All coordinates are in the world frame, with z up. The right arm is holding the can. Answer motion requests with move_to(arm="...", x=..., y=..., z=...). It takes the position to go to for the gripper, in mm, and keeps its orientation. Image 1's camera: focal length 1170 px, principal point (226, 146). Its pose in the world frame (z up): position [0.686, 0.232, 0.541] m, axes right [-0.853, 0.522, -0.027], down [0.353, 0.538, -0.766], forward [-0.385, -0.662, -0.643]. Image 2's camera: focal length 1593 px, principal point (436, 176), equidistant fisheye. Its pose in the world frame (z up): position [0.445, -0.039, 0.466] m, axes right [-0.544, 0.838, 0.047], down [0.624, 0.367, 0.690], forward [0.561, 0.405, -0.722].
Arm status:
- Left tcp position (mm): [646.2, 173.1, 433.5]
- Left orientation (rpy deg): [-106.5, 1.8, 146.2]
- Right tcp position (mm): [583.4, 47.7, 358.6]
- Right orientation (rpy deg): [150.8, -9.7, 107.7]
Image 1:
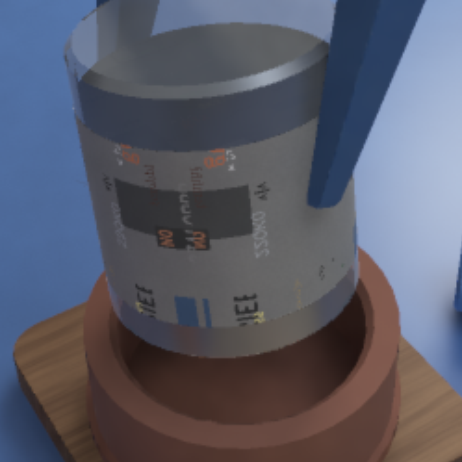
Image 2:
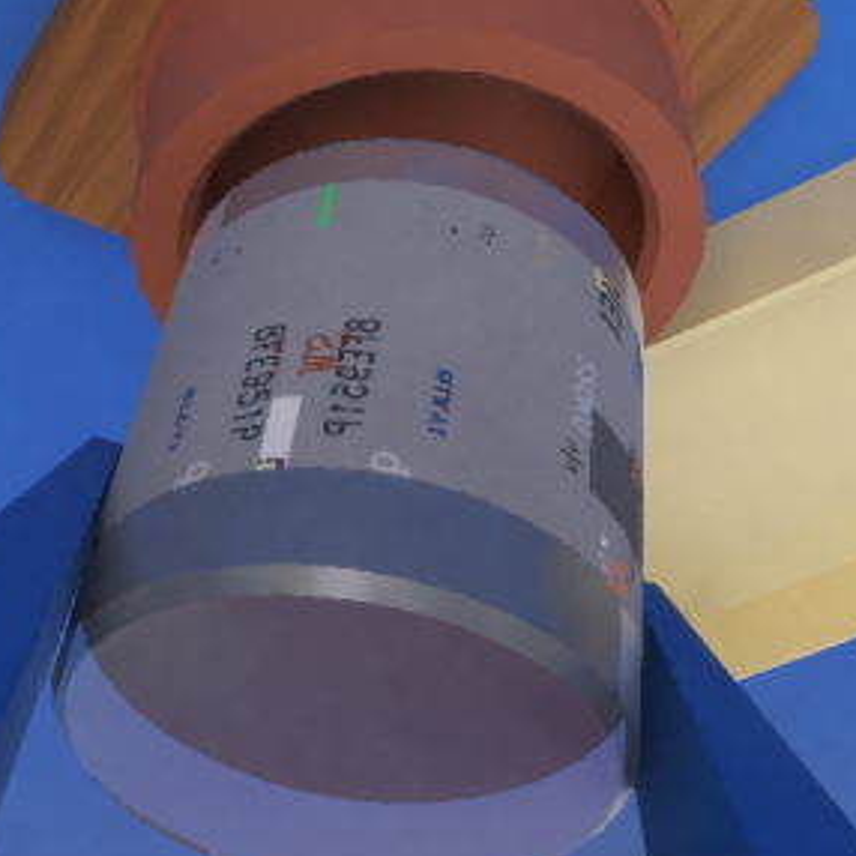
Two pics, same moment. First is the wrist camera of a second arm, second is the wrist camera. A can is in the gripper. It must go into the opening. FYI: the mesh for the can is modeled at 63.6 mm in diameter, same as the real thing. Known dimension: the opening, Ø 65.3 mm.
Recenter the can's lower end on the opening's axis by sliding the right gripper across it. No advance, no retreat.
move_to(arm="right", x=582.7, y=49.4, z=358.6)
